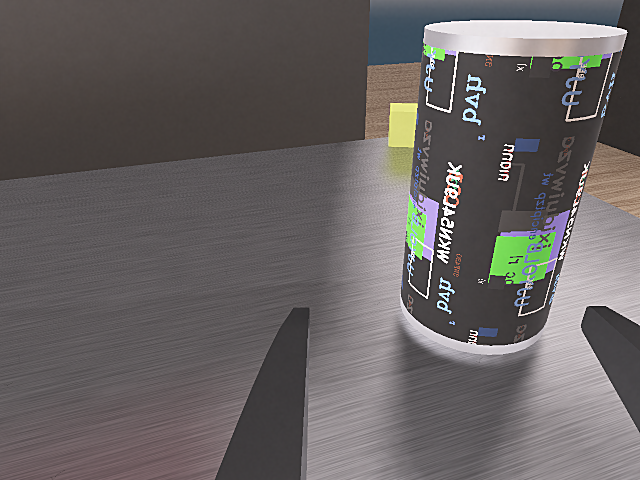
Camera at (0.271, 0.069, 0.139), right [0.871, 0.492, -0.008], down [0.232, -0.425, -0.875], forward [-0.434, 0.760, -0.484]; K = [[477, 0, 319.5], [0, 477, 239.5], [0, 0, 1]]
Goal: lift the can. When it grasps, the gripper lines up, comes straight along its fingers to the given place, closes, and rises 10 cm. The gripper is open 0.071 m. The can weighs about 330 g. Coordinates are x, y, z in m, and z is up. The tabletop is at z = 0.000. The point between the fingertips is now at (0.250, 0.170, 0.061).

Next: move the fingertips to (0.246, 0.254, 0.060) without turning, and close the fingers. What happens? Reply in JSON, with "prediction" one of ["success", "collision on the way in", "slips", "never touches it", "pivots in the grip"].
{"prediction": "success"}

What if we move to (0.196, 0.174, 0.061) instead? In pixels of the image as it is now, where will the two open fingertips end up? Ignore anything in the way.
(167, 259) and (394, 258)

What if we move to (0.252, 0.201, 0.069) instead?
(364, 241) and (603, 240)
